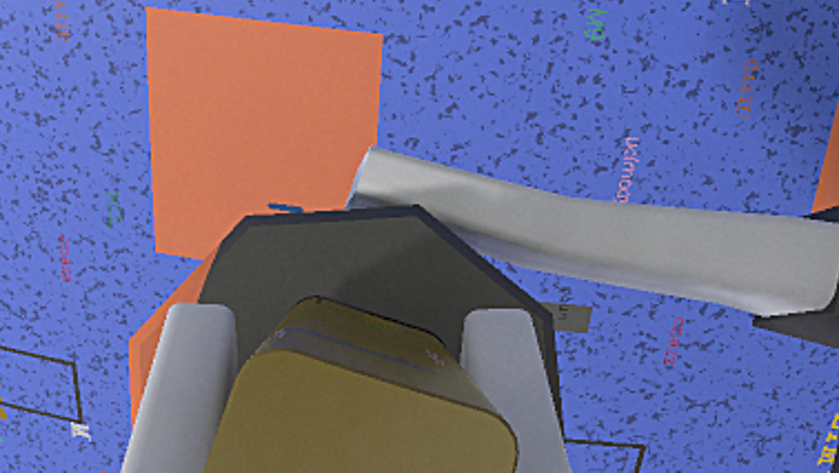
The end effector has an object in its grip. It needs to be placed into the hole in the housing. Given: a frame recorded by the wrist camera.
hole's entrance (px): (350, 391)
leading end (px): (349, 391)
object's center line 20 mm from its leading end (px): (348, 419)
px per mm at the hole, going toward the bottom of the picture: 8.2

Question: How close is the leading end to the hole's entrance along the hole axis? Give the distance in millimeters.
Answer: Hard to tell when looking along the axis: about 0 to 14 mm. A look from the side would help.
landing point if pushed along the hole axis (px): (349, 391)

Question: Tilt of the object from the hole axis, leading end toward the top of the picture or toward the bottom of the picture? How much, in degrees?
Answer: 7° up

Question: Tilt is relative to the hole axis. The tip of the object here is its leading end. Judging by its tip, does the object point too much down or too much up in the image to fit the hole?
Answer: up

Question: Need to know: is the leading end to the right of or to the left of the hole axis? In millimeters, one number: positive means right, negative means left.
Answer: -0.1

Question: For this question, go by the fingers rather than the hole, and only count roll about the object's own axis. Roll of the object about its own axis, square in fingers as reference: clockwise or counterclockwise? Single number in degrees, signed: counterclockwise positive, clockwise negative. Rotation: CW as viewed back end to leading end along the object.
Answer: -18

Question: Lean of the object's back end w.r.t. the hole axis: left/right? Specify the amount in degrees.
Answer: 0°
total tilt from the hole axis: 7°
